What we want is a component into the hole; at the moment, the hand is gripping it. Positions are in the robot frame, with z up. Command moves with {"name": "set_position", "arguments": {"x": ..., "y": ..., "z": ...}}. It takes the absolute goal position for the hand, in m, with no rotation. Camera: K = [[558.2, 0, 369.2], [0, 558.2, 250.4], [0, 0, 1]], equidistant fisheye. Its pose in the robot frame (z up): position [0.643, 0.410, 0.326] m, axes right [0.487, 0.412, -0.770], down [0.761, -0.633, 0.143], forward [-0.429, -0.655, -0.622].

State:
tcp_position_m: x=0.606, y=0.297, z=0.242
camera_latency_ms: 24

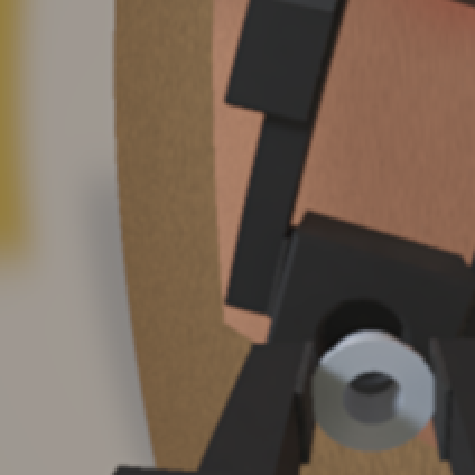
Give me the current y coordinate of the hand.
0.297 m
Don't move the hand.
{"name": "set_position", "arguments": {"x": 0.606, "y": 0.297, "z": 0.242}}
